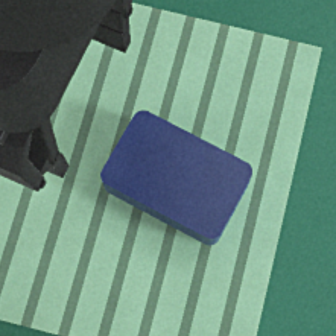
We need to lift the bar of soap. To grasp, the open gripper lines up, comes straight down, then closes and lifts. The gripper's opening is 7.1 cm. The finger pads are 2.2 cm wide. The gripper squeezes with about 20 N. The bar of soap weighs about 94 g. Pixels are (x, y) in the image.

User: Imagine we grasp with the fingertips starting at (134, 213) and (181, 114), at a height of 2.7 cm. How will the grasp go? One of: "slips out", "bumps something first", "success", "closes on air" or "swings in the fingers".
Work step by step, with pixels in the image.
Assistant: Way in: clear.
Between the pads: nothing. They close 0.2 cm short of it.
Answer: closes on air
